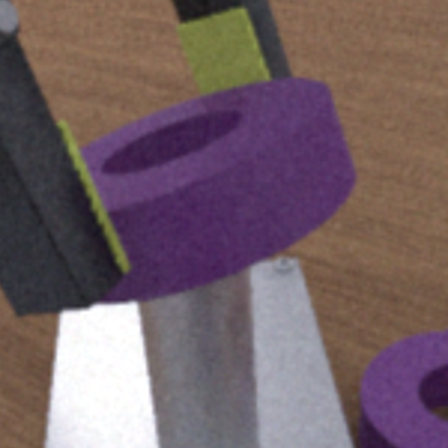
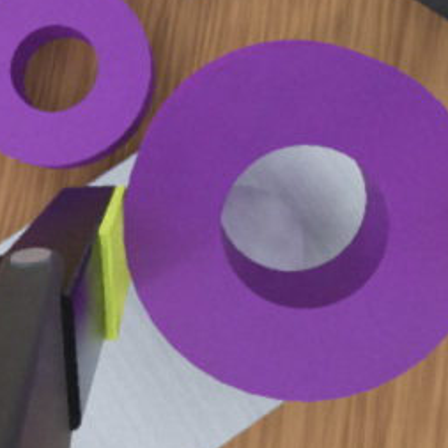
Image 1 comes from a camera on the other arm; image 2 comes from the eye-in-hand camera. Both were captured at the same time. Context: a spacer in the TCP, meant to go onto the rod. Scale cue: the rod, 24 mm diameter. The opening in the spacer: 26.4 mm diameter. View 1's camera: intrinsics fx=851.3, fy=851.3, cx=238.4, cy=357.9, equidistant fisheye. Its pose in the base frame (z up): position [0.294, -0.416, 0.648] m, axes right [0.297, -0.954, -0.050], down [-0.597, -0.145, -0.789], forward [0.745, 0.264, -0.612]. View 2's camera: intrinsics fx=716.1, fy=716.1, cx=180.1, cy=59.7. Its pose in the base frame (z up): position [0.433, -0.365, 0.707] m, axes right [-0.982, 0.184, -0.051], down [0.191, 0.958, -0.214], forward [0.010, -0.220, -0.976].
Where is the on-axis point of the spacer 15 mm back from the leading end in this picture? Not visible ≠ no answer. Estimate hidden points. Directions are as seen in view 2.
(304, 226)
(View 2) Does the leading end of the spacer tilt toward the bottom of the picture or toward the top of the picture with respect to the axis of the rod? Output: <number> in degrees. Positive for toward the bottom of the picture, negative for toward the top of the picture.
-18
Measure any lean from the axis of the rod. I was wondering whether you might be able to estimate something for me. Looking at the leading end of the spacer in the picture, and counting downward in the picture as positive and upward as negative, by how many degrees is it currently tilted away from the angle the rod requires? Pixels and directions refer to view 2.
-18°
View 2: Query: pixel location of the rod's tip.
(242, 247)
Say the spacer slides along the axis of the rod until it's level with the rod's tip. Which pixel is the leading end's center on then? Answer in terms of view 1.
(207, 282)
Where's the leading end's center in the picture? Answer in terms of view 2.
(291, 199)
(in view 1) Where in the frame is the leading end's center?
(202, 219)
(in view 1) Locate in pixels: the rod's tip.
(189, 251)
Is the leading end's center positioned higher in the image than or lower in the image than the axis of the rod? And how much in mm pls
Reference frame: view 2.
Higher, 8.9 mm
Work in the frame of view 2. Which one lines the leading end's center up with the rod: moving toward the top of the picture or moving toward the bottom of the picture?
Down
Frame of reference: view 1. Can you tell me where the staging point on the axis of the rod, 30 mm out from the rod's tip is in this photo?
(176, 110)
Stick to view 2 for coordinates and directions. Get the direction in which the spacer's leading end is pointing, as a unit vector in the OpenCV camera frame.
[0.02, -0.09, 1.00]
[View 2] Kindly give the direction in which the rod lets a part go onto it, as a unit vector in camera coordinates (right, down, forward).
[0.05, 0.21, 0.98]
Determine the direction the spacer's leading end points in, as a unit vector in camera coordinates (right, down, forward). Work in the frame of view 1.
[0.33, 0.81, 0.48]
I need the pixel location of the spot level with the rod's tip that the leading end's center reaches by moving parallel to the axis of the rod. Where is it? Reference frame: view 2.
(284, 201)
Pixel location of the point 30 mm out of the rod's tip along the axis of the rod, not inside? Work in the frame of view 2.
(248, 255)
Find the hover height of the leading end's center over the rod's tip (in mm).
13.3 mm
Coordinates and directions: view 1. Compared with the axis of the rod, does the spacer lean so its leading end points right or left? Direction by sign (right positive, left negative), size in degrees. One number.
16
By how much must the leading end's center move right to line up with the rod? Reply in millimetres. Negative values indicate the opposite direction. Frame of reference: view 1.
-2.8
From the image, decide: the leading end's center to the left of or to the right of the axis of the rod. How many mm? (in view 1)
Right, 2.8 mm
